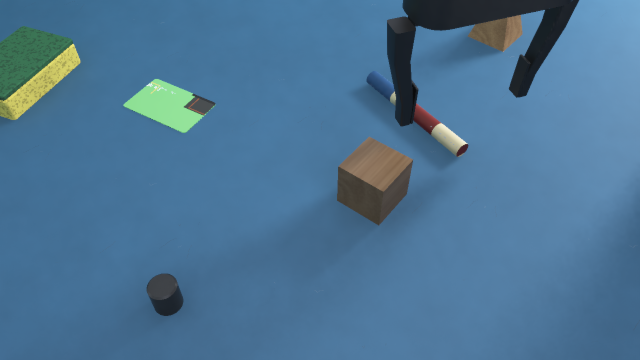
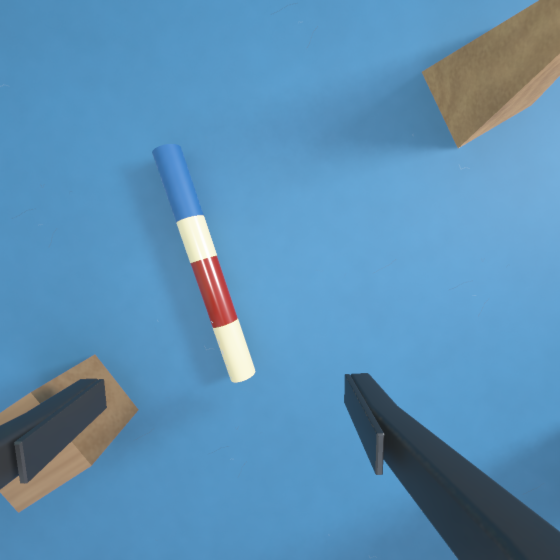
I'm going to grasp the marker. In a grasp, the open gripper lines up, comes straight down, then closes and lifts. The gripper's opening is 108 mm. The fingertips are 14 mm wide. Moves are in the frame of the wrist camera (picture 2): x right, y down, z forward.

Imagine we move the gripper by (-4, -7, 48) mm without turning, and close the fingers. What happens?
It's held firmly, and lifts cleanly.
